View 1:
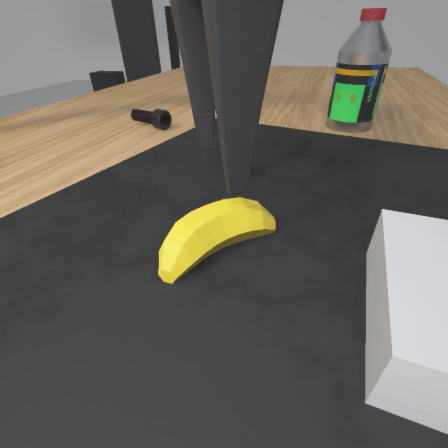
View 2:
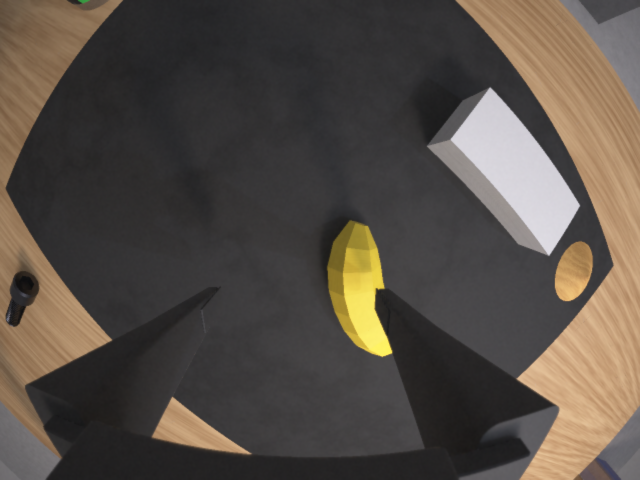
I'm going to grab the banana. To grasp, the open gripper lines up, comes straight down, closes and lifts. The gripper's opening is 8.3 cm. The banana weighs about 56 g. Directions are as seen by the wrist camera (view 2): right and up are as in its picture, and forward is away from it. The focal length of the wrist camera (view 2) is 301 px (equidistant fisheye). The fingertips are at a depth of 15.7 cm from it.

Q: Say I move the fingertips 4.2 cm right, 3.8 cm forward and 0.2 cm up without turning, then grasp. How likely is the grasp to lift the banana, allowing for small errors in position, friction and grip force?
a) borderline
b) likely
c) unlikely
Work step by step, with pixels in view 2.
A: Open fingertips: (301, 285) and (423, 283)
Their height above the table: 0.8 cm
Way in: clear.
The fingers overlap it by 2.2 cm from their tips.
Width at the pads: 3.6 cm
Once gripped, the pads press on it head-on.
Weight: about 56 g
Center of mass: (364, 300), 1.1 cm horizontally from the middle of where it's gripped
The pads can hold that.
Answer: b

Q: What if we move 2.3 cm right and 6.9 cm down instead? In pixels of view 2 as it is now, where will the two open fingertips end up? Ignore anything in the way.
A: (269, 408) and (407, 405)

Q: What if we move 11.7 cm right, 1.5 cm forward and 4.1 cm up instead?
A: (427, 224) and (532, 226)
